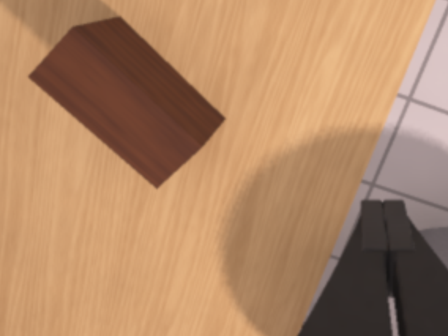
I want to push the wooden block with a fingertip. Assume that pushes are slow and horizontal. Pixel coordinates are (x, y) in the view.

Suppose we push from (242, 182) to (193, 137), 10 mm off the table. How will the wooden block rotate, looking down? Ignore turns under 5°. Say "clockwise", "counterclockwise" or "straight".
straight
